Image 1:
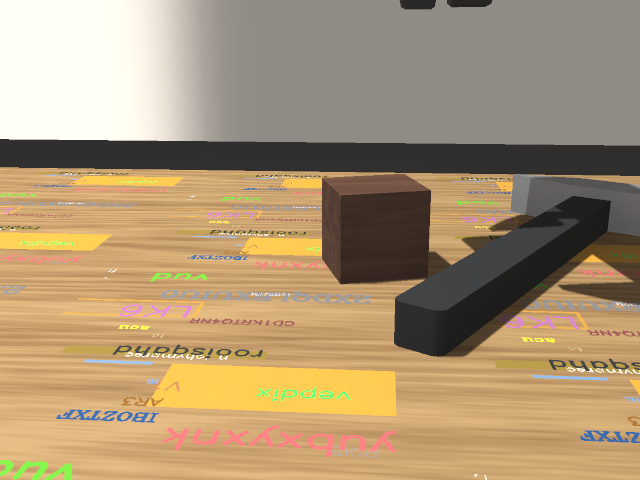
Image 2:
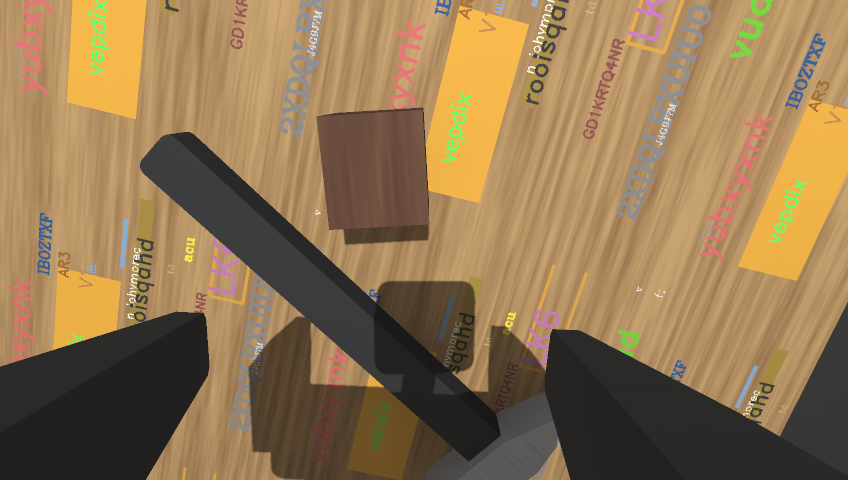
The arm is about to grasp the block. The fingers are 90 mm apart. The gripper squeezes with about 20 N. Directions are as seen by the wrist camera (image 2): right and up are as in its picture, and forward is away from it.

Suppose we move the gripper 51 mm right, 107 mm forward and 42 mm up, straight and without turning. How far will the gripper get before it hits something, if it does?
About 97 mm

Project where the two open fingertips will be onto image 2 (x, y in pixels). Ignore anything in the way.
(411, 209) and (601, 218)

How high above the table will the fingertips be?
20 mm

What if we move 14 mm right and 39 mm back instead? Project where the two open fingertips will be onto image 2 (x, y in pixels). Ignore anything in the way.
(193, 383) and (668, 404)
